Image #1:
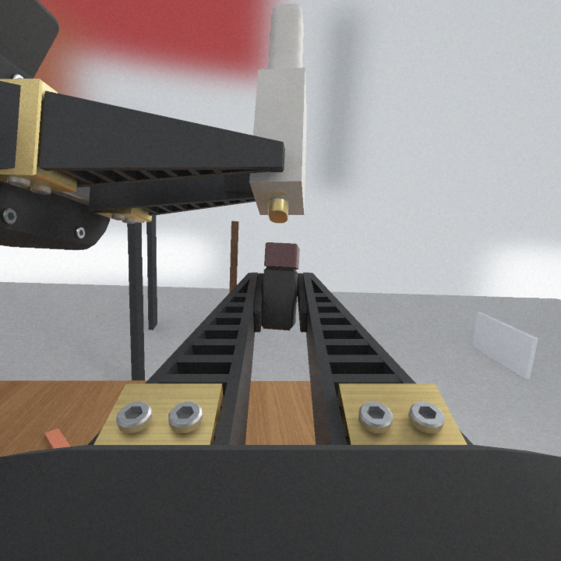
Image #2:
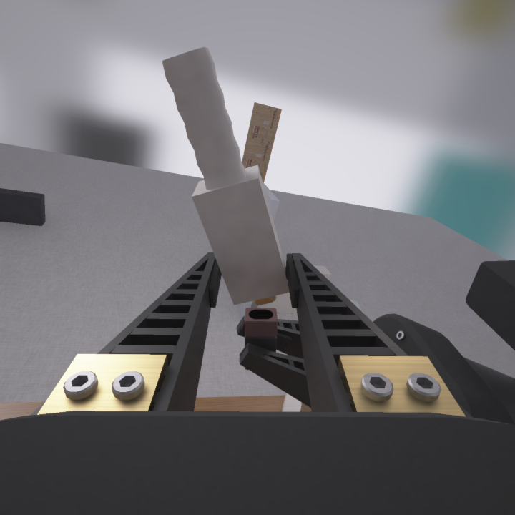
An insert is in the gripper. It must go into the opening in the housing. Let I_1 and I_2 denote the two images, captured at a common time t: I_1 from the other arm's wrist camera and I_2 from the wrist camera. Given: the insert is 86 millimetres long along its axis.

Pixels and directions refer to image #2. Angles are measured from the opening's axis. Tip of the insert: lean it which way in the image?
Left
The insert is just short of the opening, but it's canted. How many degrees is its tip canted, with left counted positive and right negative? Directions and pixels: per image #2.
-16.1°
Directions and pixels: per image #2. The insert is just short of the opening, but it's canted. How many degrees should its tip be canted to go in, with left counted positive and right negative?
+16.1°
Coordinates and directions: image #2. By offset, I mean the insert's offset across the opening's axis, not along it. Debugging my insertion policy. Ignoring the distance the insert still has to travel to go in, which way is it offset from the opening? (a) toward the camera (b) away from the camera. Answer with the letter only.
a
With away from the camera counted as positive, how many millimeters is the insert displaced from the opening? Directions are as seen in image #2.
-2.1 mm
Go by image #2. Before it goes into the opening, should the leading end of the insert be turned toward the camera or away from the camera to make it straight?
toward
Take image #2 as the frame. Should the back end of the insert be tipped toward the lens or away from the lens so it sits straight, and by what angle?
Away from the lens, 3.3°
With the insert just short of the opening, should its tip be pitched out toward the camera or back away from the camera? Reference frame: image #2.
Out toward the camera
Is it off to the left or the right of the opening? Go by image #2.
right
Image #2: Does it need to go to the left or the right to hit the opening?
left
